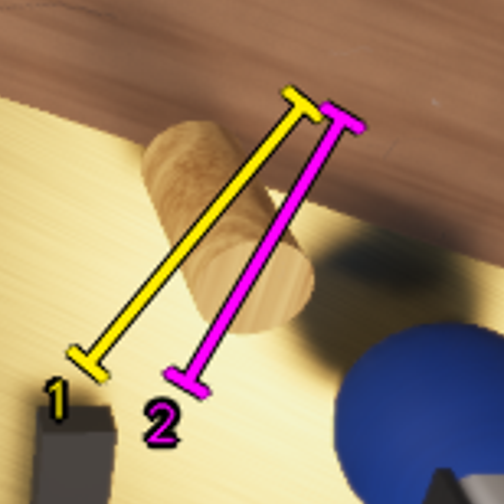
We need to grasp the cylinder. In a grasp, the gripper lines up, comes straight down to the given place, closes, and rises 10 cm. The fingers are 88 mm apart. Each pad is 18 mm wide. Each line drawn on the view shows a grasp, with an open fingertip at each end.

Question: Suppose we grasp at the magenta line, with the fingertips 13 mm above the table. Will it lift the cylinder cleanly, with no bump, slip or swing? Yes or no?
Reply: No
